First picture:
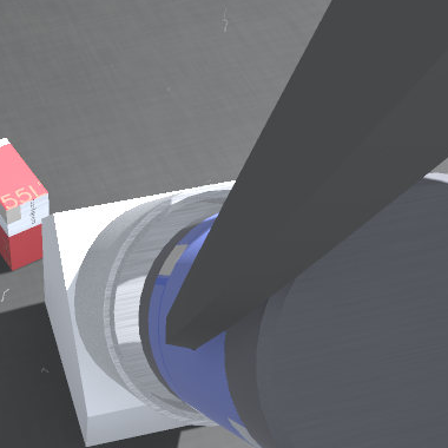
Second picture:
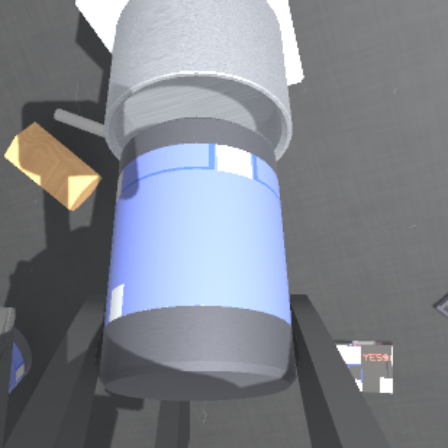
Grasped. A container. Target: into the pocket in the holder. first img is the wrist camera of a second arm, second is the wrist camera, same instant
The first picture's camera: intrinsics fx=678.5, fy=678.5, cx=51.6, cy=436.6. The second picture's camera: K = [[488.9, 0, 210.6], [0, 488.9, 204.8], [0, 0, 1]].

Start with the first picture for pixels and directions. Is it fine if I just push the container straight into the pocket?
Yes. It's lined up and straight, so guide it straight in.
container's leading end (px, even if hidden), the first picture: (235, 313)
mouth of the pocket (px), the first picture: (220, 310)
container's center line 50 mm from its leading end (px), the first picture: (323, 331)
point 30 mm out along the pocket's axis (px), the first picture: (262, 318)
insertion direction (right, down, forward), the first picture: [-0.14, -0.25, 0.96]
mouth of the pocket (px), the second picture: (198, 139)
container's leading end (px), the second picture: (198, 163)
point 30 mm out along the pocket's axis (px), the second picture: (198, 204)
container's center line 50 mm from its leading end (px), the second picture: (198, 285)
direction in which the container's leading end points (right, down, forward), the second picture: [-0.01, -0.87, 0.49]
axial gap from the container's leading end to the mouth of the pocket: 0.0115 m
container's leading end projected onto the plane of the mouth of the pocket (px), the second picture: (198, 139)
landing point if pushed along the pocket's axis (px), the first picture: (220, 310)
